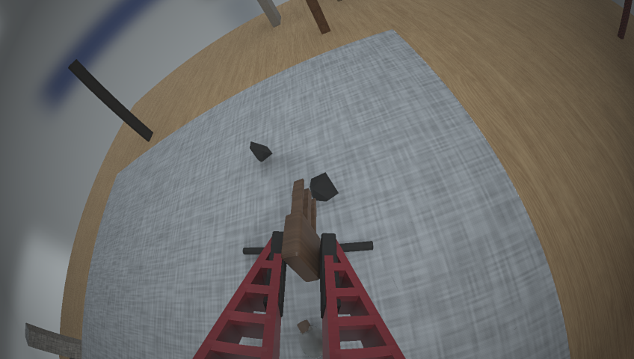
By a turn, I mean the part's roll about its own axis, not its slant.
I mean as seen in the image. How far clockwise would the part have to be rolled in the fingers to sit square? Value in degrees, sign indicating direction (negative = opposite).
27
